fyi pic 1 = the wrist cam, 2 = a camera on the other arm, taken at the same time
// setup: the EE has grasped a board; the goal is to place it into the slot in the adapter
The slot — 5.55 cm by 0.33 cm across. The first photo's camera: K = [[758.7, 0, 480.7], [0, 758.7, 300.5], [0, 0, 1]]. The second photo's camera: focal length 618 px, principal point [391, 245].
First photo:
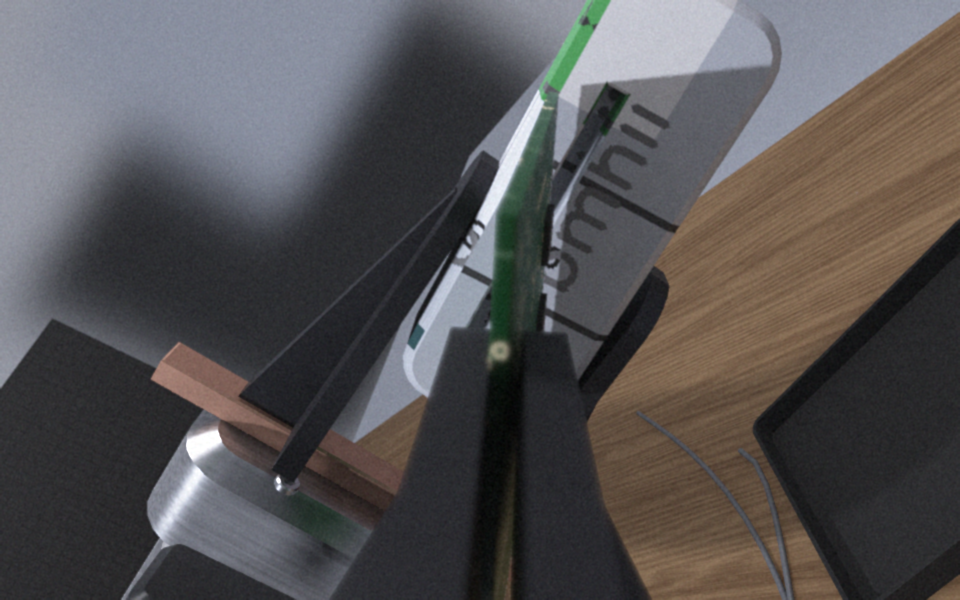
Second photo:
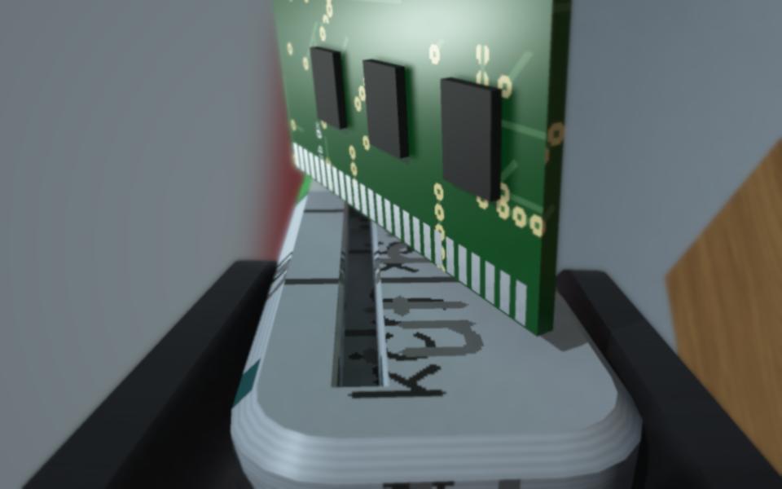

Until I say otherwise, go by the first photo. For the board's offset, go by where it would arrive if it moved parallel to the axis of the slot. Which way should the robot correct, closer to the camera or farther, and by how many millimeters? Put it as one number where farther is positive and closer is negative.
-2 mm
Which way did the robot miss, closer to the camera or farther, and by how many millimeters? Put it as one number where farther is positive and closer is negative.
+2 mm
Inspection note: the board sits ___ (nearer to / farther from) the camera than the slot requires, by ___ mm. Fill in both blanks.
Farther from, 2 mm
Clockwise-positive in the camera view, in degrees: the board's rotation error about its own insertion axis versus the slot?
-25.4°
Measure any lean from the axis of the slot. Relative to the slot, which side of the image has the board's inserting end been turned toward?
Right
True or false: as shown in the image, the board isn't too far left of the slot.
True
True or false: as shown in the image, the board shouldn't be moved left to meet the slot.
False
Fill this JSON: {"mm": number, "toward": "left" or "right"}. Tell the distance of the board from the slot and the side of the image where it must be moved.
{"mm": 2, "toward": "left"}
